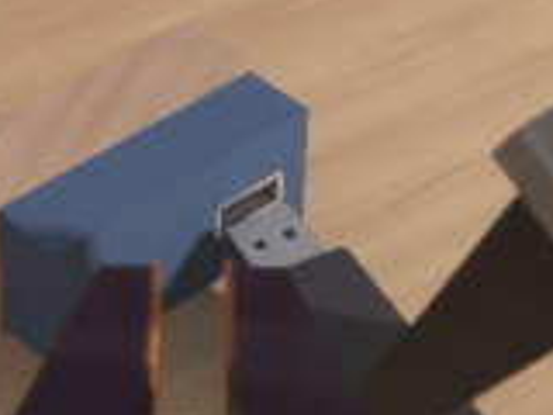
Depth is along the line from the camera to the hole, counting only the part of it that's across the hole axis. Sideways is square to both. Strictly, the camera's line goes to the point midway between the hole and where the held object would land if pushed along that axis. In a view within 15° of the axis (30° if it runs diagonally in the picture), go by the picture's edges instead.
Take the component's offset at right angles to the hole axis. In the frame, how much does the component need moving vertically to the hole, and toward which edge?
2.0 mm, toward the top edge
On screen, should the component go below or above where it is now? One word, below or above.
above
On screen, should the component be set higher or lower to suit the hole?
higher
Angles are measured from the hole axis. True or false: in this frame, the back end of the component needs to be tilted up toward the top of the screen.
True
